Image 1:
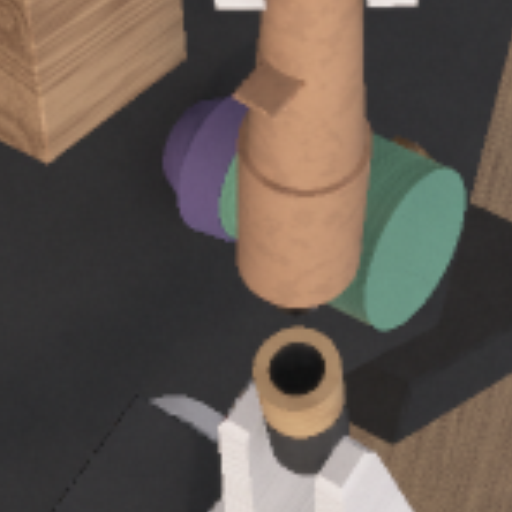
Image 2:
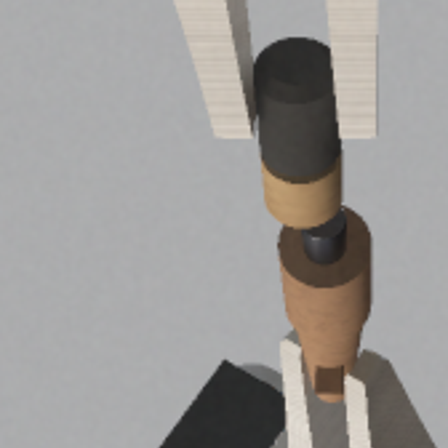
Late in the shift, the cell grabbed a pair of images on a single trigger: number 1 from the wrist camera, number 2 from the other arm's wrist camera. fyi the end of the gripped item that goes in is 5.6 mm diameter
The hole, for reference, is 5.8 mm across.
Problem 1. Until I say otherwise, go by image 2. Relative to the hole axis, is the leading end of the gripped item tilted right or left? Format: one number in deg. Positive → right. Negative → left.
-1

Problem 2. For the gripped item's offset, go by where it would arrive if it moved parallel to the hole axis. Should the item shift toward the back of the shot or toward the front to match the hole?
Toward the front

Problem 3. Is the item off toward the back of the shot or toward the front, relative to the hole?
Toward the back

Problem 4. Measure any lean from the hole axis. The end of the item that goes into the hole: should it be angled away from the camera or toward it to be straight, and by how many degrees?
Away from the camera, 9°
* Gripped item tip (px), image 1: (296, 292)
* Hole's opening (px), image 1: (297, 368)
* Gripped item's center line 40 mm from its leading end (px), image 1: (310, 57)
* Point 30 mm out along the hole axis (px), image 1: (275, 256)
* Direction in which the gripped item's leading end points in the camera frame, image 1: [-0.13, 0.62, 0.77]
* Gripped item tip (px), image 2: (323, 219)
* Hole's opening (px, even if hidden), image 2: (303, 195)
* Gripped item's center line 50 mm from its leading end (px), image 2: (331, 357)
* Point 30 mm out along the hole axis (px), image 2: (311, 326)
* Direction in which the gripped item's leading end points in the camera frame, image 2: [0.04, -0.46, -0.89]
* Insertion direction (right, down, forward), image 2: [0.03, -0.60, -0.80]
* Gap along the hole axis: 10.6 mm
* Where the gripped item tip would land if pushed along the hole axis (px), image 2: (321, 168)
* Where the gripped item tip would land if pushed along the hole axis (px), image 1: (302, 329)

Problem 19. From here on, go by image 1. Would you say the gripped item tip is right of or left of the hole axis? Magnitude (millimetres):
Right, 1.3 mm

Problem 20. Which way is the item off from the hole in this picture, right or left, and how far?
Right, 1.3 mm
